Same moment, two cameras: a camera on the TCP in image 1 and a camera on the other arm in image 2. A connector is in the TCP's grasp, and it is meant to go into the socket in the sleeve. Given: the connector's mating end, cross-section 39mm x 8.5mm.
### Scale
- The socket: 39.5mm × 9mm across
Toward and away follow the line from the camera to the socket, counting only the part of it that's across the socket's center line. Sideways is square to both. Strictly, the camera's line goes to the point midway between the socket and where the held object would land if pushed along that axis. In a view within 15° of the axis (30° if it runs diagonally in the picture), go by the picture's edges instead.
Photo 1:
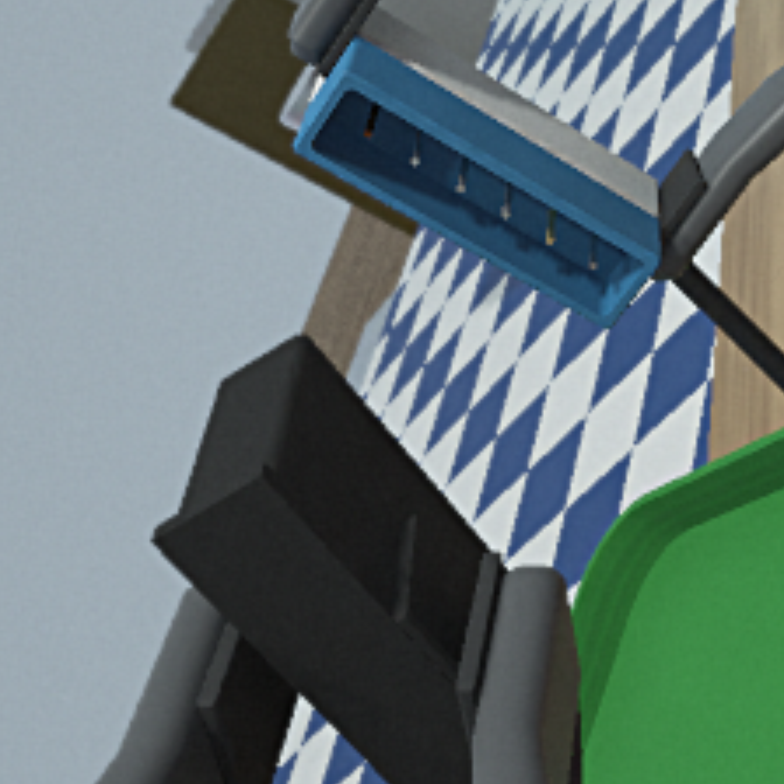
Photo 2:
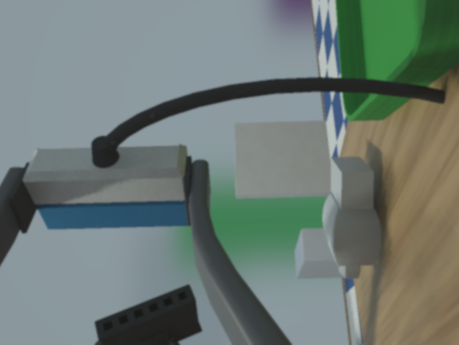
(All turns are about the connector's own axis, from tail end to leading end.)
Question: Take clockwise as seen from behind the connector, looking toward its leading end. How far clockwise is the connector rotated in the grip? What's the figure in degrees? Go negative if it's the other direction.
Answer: -27.3

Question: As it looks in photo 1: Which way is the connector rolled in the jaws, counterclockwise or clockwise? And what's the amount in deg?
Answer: 27.3° counterclockwise
